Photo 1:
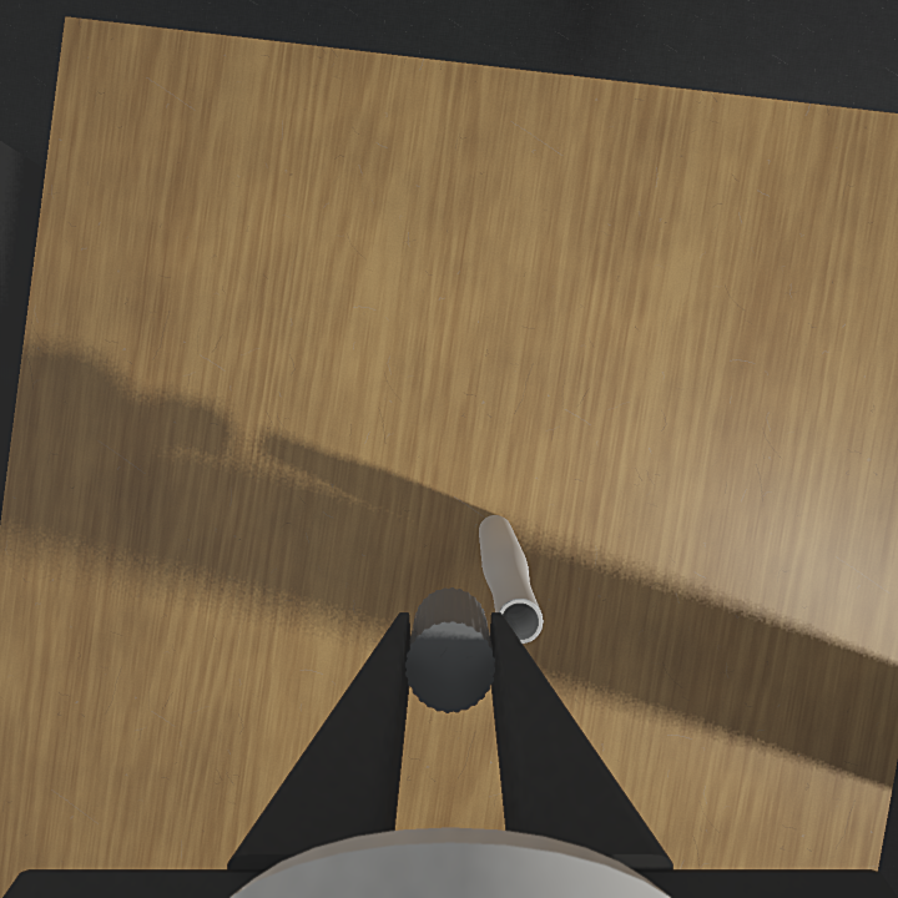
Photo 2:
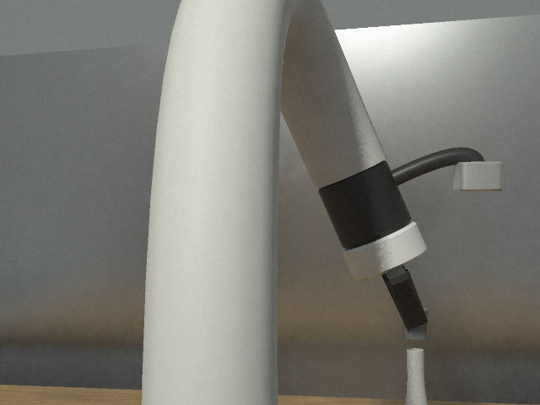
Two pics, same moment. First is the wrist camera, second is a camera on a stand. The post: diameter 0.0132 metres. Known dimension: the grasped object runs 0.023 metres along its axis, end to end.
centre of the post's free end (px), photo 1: (520, 621)
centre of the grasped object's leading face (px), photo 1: (450, 623)
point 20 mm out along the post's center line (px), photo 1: (530, 658)
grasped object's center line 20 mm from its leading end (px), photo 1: (450, 659)
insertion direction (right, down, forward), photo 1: [0.04, -0.02, 1.00]
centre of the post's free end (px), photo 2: (415, 349)
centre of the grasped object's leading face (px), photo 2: (414, 336)
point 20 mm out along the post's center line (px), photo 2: (414, 324)
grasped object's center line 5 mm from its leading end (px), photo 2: (414, 330)
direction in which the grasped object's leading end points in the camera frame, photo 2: [-0.01, 1.00, 0.05]
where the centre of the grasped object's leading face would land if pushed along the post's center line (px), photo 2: (414, 345)
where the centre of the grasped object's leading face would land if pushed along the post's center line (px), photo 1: (451, 613)

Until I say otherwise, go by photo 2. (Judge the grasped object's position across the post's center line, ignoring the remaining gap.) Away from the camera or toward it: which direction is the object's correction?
Toward the camera.

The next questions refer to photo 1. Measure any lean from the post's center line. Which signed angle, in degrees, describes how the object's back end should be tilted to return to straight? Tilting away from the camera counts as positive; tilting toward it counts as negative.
+2°

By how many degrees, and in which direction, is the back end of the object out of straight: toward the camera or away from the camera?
2°, toward the camera
